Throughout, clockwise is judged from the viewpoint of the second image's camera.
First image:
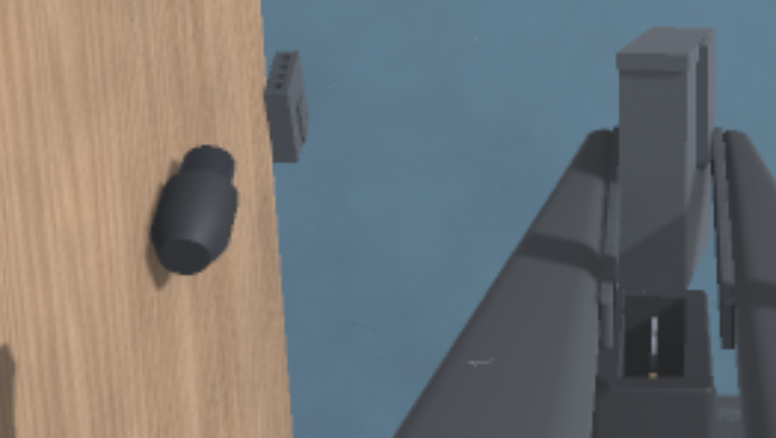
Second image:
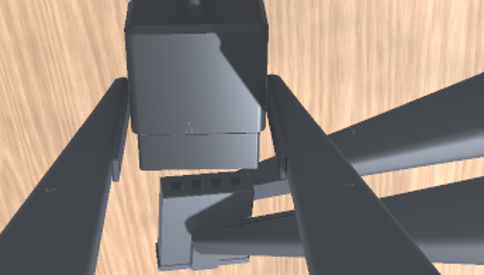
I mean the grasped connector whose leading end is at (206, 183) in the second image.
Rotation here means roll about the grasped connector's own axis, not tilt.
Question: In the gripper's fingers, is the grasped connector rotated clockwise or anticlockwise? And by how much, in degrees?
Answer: 8.5° anticlockwise
